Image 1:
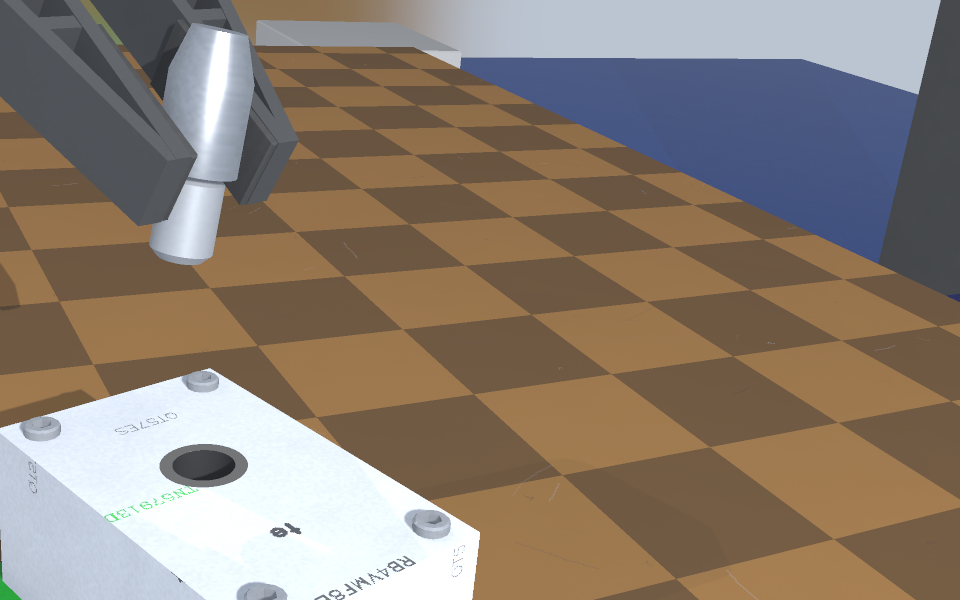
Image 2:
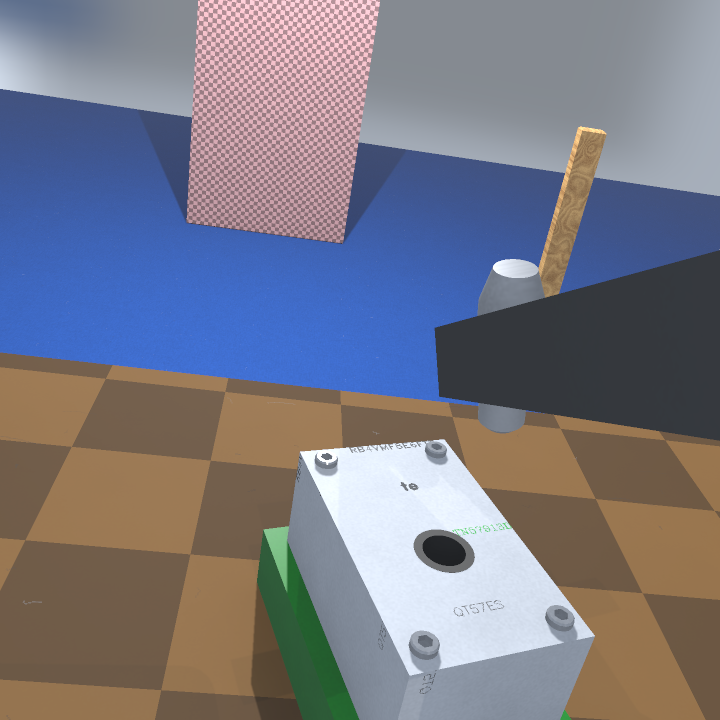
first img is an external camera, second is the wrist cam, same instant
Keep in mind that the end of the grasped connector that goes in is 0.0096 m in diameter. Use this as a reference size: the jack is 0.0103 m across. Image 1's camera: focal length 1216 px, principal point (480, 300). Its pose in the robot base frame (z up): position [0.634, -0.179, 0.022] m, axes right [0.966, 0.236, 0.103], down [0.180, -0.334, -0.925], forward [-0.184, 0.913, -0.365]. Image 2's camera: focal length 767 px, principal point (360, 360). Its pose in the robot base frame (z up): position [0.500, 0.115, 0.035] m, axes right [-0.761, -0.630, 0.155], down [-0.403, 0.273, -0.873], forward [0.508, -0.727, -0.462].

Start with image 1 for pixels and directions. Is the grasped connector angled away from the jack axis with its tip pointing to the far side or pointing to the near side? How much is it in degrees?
6° to the near side
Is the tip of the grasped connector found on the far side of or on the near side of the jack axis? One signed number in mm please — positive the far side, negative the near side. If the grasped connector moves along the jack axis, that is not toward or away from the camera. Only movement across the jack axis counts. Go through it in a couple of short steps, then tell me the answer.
Image 1: tip at (179, 258), jack at (204, 465)
Image 2: tip at (500, 423), jack at (444, 550)
Let g be the gap along the axis, d the offset away from image 1's camera, and s the offset to the right in image 1
s ≈ -4.4 mm
In image 1 it looks 31.7 mm out along the axis: 0.87 g + 0.5 d + 0.01 s = 31.7
In image 2 it looks 28.2 mm out along the axis: 0.77 g - 0.64 d - 0.02 s = 28.2
Solving: g = 36.5 mm, d = 0.0 mm
Answer: 0.0
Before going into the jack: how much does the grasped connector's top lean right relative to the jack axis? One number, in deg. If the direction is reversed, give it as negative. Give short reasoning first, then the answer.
Tip at (179, 258)
30 mm back along its center line: (213, 66)
If it were straight, that would be at (182, 65)
The difference has a component of 31.7 px right
At about 6.98 px/mm, that's 31.7 / 6.98 = 4.5 mm
Its top leans asin(4.5 / 30) = 9° that way, so its tip points left
Answer: +9
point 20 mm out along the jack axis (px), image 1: (206, 355)
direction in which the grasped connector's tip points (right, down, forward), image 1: [-0.23, 0.95, 0.23]
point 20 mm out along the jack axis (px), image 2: (462, 481)
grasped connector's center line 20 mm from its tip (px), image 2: (508, 340)
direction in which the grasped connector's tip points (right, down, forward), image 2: [0.02, 0.85, 0.53]
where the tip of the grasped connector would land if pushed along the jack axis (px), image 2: (462, 555)
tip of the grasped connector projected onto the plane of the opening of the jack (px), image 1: (176, 465)
